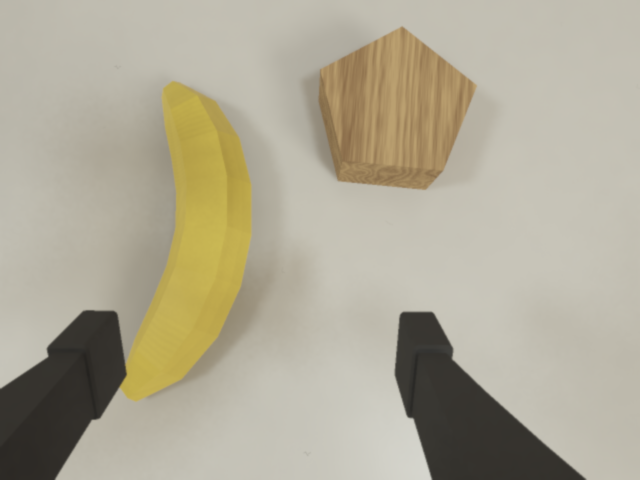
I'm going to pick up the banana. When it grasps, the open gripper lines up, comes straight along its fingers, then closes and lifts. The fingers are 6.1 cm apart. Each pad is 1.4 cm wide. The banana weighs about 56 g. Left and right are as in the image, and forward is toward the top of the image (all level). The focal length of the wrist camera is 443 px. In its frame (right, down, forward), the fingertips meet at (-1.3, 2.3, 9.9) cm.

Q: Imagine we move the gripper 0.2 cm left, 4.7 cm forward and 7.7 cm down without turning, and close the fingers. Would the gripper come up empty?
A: Yes.

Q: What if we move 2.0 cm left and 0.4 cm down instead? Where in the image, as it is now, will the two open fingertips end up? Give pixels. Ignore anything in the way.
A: (41, 343) and (307, 343)

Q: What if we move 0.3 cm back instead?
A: (122, 359) and (396, 359)

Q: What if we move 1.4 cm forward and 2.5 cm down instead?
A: (163, 289) and (377, 290)

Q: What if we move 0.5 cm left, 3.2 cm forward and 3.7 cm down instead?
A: (161, 235) and (354, 237)
